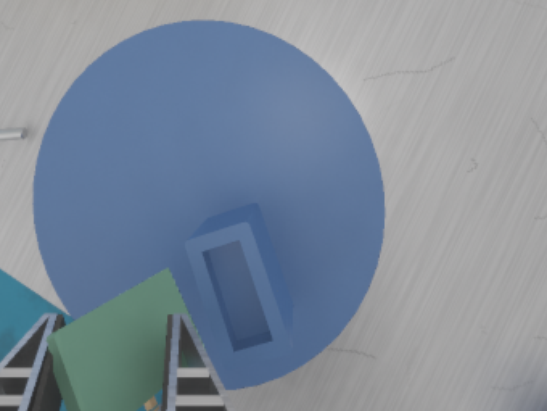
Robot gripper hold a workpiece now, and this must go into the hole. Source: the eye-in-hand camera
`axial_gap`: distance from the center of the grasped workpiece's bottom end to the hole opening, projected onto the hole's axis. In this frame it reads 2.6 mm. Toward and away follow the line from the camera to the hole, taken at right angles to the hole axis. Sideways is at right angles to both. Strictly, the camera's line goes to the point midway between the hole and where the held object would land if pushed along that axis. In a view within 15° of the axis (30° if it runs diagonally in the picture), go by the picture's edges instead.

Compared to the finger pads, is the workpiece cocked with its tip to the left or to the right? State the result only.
right
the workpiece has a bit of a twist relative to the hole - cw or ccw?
ccw
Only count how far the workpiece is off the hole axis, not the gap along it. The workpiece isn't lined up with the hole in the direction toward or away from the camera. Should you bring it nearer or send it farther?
Nearer
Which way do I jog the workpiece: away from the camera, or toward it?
toward
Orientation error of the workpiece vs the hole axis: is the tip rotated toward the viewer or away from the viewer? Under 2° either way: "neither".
toward
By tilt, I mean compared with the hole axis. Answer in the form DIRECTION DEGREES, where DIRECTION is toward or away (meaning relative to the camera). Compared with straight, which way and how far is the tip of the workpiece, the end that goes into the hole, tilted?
toward 22
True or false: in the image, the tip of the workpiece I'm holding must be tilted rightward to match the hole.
False
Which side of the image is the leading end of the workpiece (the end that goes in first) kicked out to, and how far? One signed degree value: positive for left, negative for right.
-21°
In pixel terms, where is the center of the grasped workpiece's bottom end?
[180, 310]
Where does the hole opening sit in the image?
[236, 295]
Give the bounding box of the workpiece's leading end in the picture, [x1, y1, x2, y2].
[158, 269, 204, 352]
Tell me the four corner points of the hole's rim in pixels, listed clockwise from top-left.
[201, 251], [239, 239], [273, 340], [233, 352]
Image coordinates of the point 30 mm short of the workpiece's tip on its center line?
[84, 377]
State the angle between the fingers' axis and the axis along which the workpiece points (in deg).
46°
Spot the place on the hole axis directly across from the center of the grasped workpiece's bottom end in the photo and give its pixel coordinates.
[235, 298]
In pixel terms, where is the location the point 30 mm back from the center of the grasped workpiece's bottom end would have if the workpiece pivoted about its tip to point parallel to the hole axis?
[144, 370]
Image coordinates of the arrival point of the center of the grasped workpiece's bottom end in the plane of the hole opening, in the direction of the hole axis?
[183, 306]
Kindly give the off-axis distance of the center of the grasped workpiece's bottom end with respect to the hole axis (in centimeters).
1.46 cm
